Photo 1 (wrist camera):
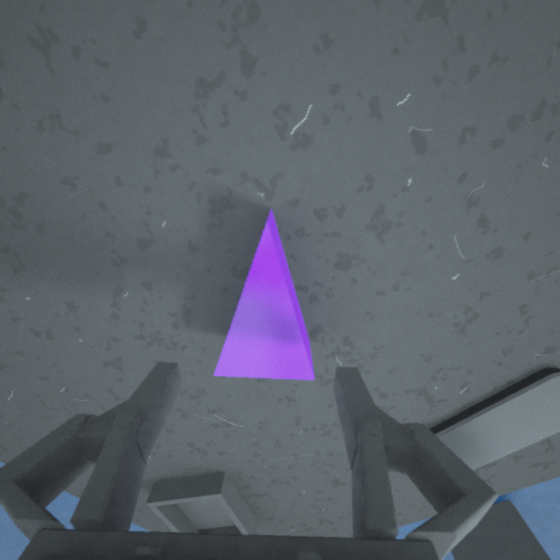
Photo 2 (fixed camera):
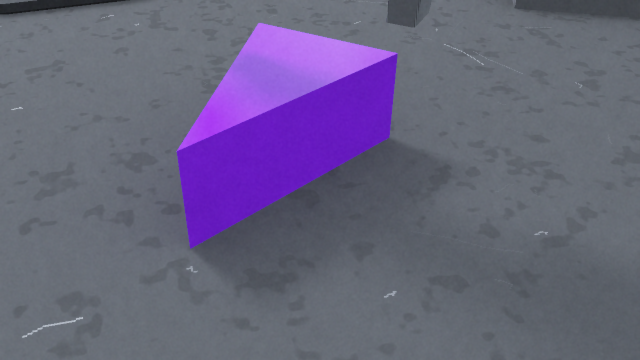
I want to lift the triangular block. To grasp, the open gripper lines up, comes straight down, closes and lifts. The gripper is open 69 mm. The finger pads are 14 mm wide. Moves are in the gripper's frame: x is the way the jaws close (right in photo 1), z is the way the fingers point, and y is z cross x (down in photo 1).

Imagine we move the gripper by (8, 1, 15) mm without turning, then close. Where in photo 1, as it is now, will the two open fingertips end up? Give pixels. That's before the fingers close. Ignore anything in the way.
(208, 353) and (344, 357)

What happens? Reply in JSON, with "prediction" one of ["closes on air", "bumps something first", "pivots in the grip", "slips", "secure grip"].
{"prediction": "closes on air"}
